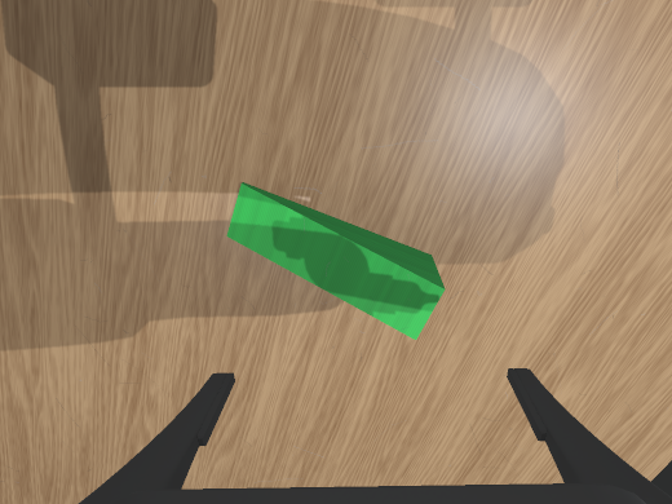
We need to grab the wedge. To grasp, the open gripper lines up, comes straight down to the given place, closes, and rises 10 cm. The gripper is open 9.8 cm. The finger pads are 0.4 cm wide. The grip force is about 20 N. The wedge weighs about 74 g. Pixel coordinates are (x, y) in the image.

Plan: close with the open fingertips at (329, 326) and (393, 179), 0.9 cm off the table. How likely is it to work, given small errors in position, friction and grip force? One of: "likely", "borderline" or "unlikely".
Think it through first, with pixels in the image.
Way in: clear.
The fingers overlap it by 1.9 cm from their tips.
Width at the pads: 3.2 cm
Once gripped, the pads press on it head-on.
Weight: about 74 g
Center of mass: (357, 264), 0.1 cm horizontally from the middle of where it's gripped
The pads can hold that.
Answer: likely
